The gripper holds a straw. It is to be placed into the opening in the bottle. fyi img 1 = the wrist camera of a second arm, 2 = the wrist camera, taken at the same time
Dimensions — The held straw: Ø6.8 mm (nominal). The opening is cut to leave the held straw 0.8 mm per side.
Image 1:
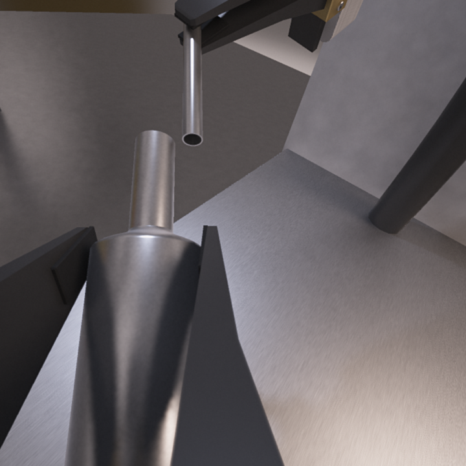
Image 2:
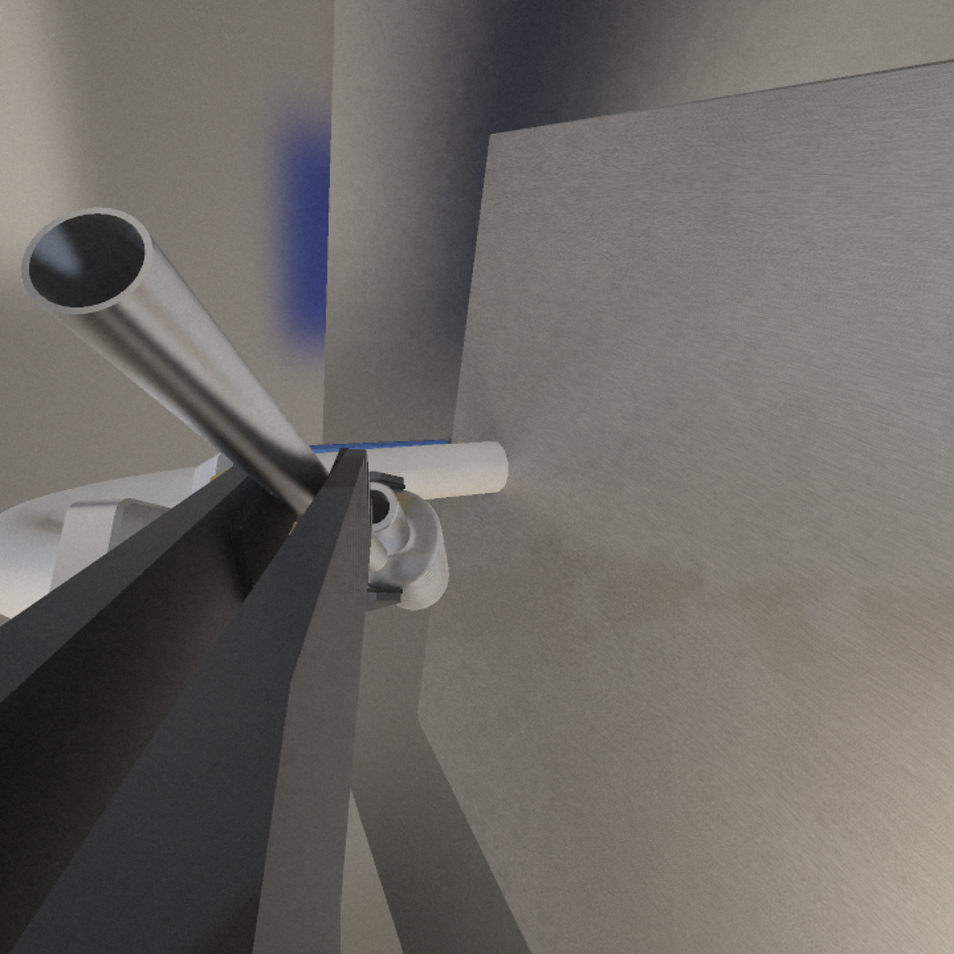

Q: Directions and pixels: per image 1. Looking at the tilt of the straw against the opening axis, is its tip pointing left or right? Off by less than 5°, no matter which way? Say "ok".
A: ok
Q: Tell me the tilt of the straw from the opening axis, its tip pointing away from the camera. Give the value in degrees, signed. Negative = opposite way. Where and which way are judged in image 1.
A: 0
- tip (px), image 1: (192, 139)
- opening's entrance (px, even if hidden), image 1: (155, 142)
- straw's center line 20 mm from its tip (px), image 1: (192, 92)
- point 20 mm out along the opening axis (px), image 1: (158, 93)
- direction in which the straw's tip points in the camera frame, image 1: [0.05, 0.95, -0.31]
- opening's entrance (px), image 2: (371, 506)
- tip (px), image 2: (372, 556)
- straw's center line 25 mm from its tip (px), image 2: (351, 534)
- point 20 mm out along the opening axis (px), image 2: (356, 482)
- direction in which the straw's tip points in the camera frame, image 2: [-0.03, 0.30, 0.95]
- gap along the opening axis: 1.5 mm
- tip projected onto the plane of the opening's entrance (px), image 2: (373, 557)
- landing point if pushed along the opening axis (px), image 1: (192, 143)
